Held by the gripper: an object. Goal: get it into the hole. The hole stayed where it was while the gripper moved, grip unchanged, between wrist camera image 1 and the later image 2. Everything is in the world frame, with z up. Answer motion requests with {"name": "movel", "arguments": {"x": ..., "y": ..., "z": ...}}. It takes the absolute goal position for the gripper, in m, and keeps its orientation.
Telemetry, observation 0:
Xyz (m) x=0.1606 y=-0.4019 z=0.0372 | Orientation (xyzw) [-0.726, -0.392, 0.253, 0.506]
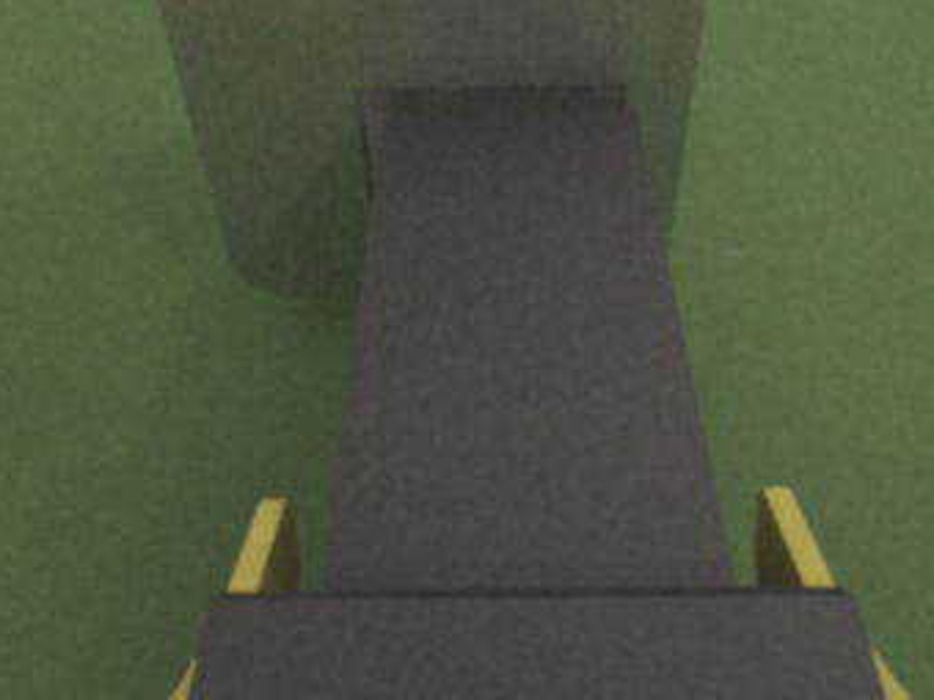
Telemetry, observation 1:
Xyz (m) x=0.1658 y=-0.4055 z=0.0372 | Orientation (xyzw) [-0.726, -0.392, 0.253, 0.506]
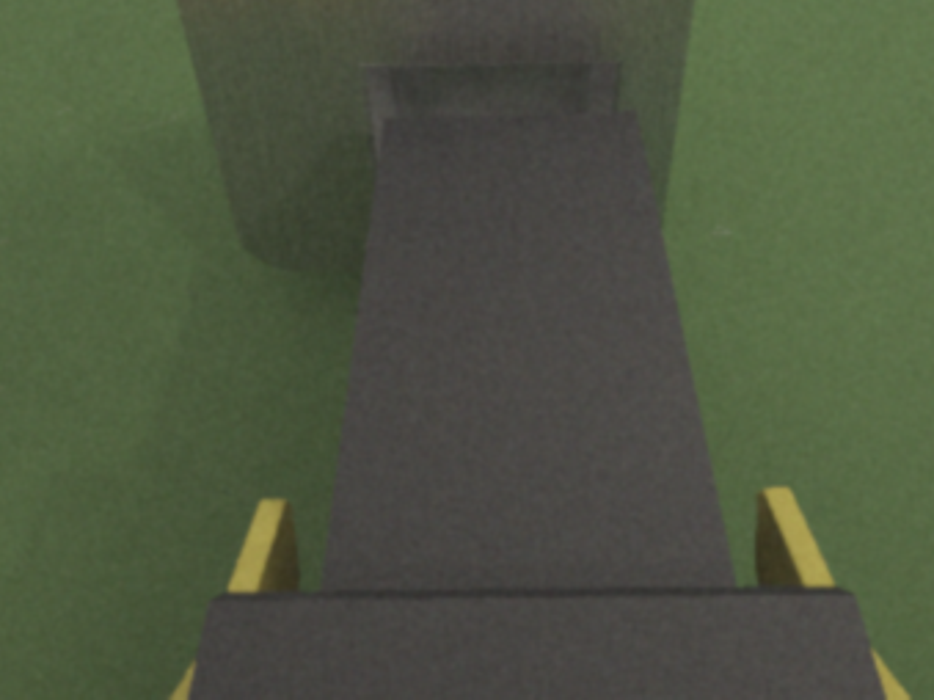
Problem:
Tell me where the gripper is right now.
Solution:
x=0.1658 y=-0.4055 z=0.0372
